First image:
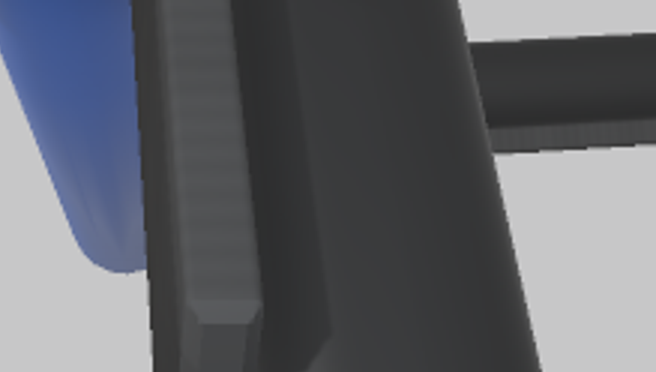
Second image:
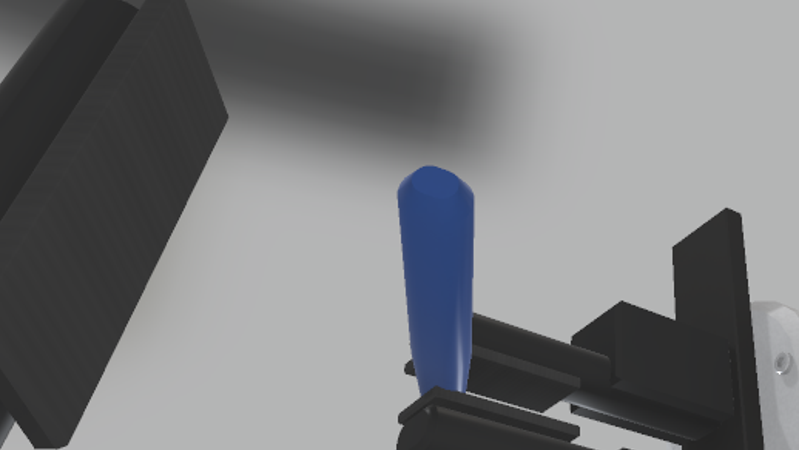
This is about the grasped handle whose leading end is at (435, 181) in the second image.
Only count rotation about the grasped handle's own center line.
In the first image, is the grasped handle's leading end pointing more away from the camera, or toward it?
away

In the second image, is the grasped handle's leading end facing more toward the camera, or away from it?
toward

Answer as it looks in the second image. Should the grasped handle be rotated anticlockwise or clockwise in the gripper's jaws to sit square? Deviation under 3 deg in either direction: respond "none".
anticlockwise
